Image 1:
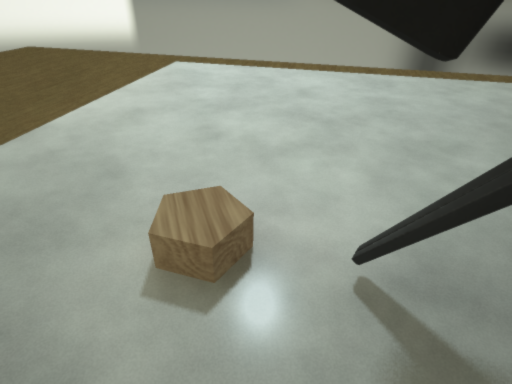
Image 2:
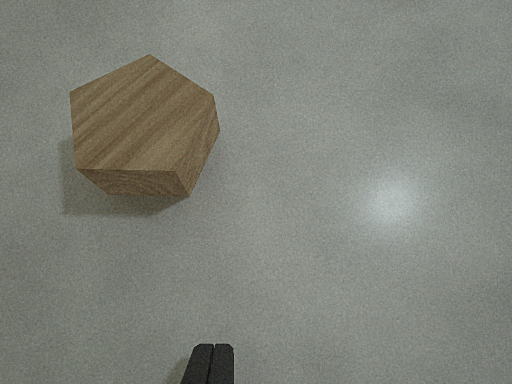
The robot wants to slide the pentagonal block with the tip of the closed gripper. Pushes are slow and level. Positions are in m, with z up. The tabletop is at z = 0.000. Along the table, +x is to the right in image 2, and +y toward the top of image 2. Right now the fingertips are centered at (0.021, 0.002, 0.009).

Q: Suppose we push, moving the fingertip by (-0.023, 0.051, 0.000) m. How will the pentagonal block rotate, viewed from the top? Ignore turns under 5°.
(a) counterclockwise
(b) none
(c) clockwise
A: b

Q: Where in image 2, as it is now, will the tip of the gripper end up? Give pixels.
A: (152, 172)
